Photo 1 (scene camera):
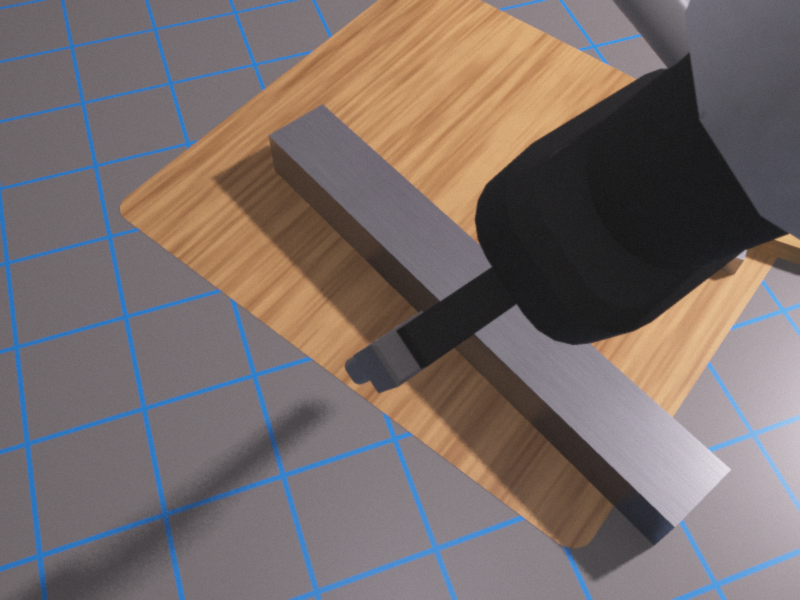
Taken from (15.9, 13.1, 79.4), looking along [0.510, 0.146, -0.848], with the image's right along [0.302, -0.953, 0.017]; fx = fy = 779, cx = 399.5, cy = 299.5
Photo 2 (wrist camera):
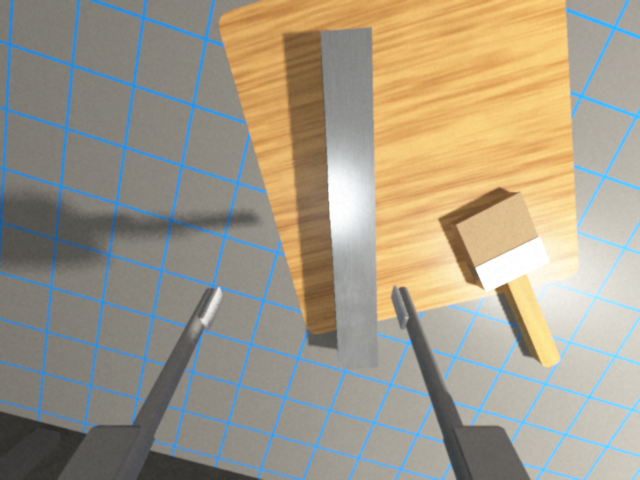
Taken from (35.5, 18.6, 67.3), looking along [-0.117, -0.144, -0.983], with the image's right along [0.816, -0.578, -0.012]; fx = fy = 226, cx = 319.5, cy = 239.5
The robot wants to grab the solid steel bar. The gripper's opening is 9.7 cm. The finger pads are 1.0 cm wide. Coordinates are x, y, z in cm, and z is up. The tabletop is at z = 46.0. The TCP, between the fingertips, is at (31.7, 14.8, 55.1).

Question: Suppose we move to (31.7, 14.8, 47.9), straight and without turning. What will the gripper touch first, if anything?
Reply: The solid steel bar
